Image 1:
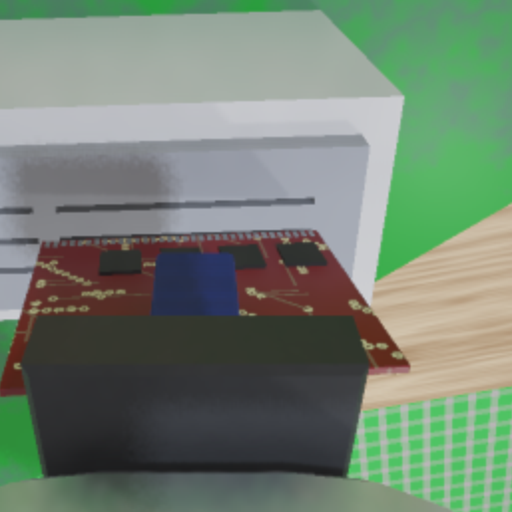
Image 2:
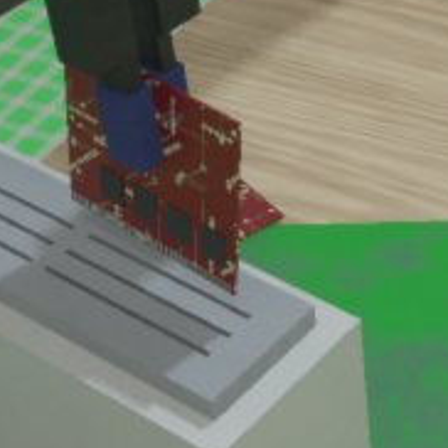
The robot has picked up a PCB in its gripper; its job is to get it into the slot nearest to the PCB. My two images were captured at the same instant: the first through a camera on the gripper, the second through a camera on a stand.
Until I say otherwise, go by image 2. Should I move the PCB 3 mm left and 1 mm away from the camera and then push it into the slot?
Not yet. That move goes the wrong way. Tilt the PCB's rear end 7° left, pivoting on its leading end. Shift the PCB 3 mm right and 1 mm away from the camera. Then slide it straight in.
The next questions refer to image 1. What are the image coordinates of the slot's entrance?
(184, 205)
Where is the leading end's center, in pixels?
(181, 238)
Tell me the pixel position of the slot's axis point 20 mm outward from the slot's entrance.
(186, 241)
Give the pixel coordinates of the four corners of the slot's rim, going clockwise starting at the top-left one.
(57, 206), (311, 197), (310, 204), (58, 212)
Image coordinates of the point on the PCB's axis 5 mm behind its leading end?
(183, 246)
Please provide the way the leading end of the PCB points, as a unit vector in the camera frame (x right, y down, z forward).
[-0.09, -0.48, 0.87]
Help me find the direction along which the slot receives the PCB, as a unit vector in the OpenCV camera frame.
[-0.03, -0.57, 0.82]
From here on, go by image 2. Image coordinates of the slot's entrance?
(166, 274)
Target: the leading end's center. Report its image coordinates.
(152, 245)
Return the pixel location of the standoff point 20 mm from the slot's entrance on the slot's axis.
(157, 227)
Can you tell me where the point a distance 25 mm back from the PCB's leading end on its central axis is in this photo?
(150, 181)
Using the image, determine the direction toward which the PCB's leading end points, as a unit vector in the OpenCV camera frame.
[-0.11, 0.81, 0.57]
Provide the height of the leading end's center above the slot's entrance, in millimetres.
14
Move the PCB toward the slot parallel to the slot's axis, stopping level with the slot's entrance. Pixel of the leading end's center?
(158, 278)
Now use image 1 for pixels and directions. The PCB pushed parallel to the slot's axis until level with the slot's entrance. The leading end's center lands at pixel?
(181, 213)
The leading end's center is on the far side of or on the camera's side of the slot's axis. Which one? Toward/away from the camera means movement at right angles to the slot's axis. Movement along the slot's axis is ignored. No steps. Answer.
far side
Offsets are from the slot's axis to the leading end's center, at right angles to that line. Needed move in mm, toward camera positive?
2 mm
